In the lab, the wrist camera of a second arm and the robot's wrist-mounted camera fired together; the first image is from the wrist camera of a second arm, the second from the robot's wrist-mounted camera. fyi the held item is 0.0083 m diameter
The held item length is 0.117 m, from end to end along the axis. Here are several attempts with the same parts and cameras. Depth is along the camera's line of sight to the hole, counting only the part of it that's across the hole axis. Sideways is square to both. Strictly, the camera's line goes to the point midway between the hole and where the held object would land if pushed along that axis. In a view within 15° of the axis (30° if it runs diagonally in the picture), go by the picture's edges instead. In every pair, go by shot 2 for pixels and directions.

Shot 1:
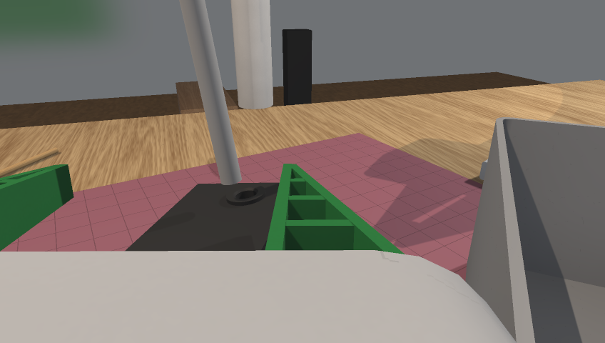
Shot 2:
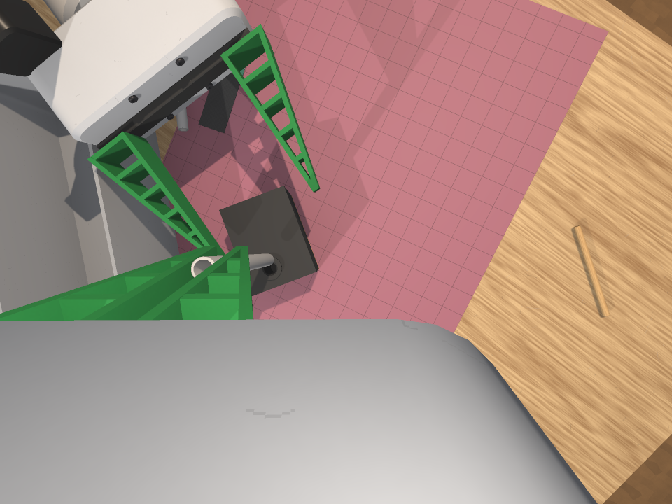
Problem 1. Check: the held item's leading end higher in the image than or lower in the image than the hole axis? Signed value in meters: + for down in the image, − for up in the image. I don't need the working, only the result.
-0.0063
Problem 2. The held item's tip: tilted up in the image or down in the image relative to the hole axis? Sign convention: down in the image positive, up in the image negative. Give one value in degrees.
0

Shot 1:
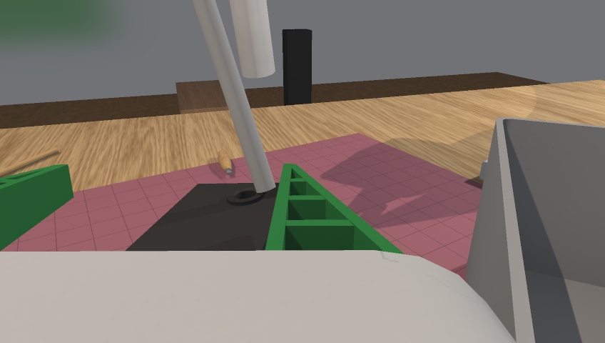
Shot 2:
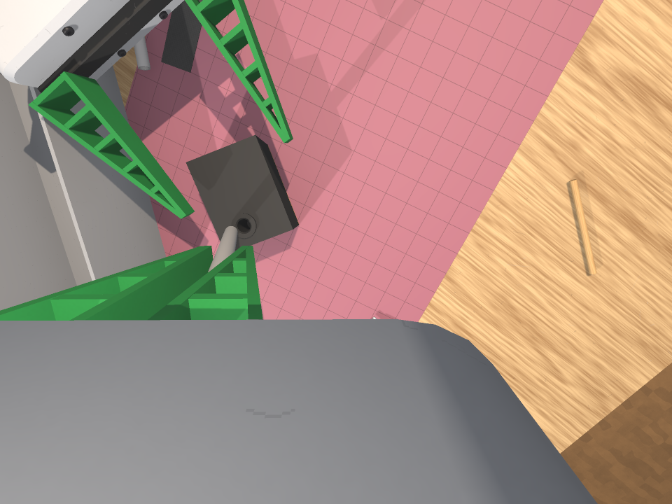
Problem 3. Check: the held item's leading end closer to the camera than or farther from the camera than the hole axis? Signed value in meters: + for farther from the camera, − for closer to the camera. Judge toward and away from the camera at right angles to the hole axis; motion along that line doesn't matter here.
0.0088
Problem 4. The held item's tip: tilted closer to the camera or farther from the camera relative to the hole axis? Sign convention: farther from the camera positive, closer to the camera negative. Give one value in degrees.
13

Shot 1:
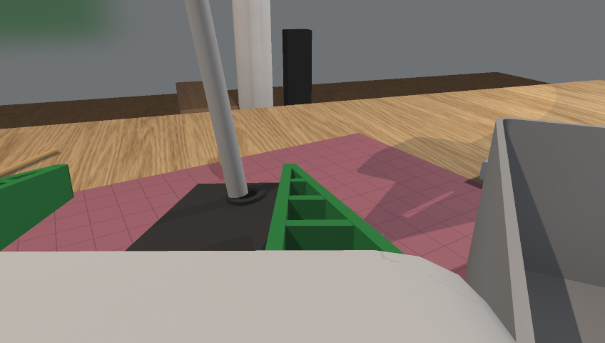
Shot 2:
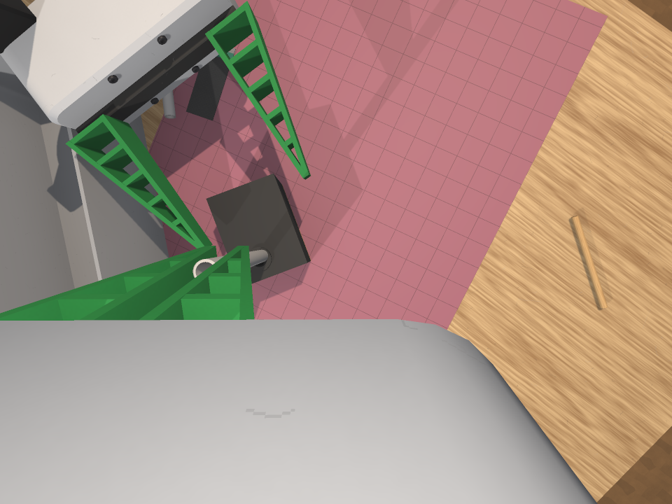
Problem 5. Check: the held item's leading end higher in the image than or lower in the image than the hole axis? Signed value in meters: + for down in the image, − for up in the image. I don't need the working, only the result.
-0.0023
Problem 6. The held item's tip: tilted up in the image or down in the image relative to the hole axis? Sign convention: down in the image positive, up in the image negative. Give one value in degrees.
-1

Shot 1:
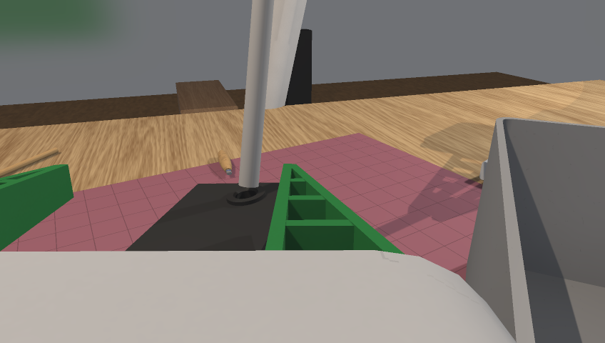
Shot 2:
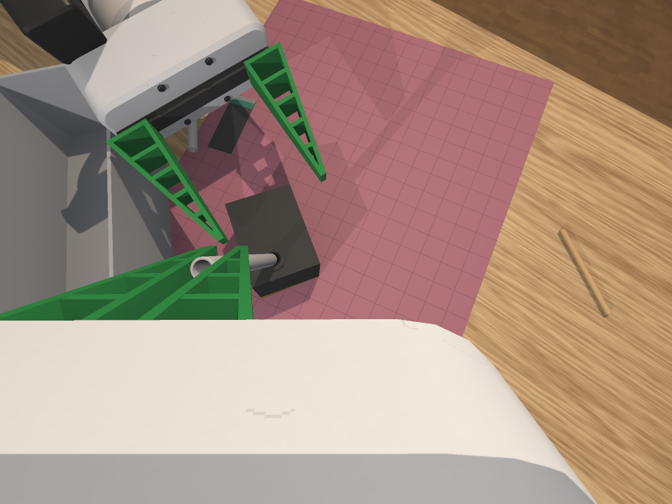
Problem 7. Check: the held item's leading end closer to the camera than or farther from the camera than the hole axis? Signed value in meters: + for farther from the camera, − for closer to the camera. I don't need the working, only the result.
-0.0010
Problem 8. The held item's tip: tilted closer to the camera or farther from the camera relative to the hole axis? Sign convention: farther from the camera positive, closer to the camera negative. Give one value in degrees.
14

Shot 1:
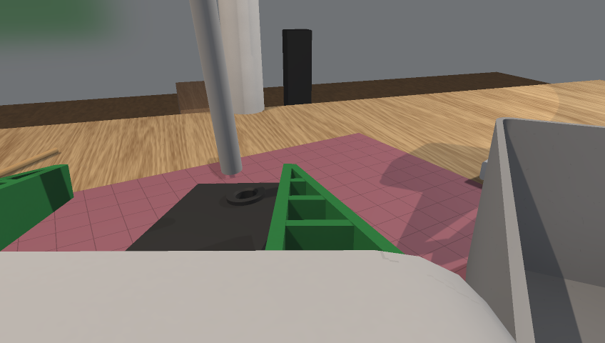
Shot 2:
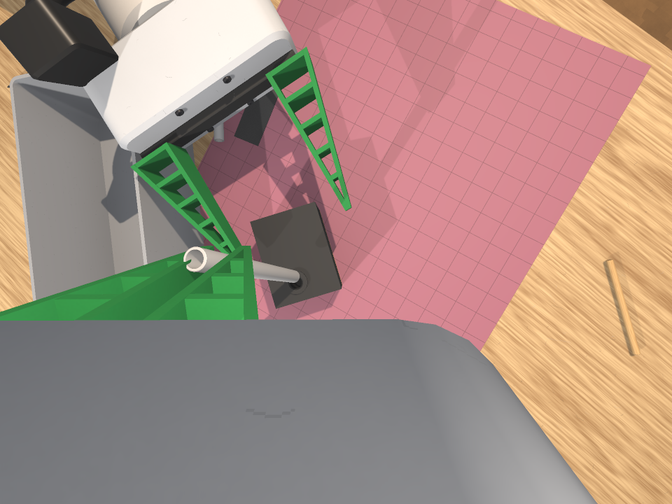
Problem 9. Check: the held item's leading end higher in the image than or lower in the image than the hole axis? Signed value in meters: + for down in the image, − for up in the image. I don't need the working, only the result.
-0.0048
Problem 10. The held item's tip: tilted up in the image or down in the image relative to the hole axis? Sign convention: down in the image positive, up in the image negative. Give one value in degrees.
5
